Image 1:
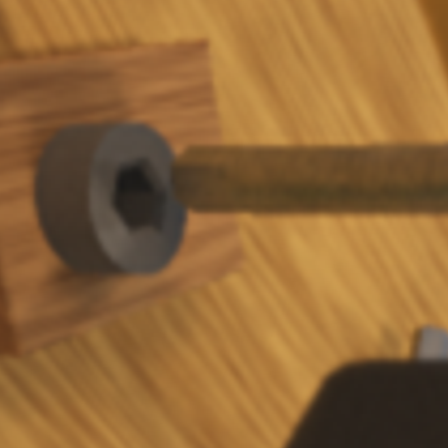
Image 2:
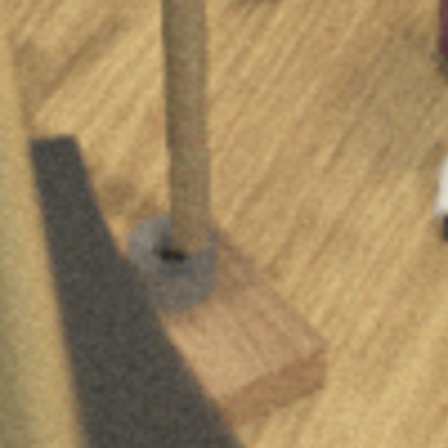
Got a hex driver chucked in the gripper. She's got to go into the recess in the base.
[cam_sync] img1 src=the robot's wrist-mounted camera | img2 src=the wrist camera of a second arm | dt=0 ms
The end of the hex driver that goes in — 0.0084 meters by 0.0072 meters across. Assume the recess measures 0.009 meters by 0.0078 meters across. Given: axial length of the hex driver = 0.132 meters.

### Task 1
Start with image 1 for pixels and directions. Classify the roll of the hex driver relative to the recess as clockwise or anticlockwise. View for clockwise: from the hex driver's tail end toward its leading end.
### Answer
Anticlockwise

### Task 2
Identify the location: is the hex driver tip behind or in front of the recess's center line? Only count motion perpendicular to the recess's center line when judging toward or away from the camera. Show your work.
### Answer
Image 1: leading end at (186, 179), recess at (140, 198)
Image 2: leading end at (191, 242), recess at (172, 246)
Let g be the gap along the axis, d the offset away from image 1's camera, and s the offset downward in image 1
s ≈ -2.3 mm
In image 1 it looks 6.3 mm out along the axis: 0.74 g + 0.67 d + 0.01 s = 6.3
In image 2 it looks 0.7 mm out along the axis: 0.7 g - 0.66 d - 0.27 s = 0.7
Solving: g = 4.4 mm, d = 4.6 mm
Answer: Behind
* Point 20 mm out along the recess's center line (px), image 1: (261, 196)
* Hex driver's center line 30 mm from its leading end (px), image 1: (381, 179)
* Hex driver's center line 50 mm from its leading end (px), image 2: (185, 56)
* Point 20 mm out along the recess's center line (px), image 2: (172, 177)
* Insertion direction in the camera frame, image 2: [0.04, 0.71, 0.71]
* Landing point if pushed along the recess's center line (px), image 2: (190, 257)
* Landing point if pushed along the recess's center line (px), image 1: (161, 179)
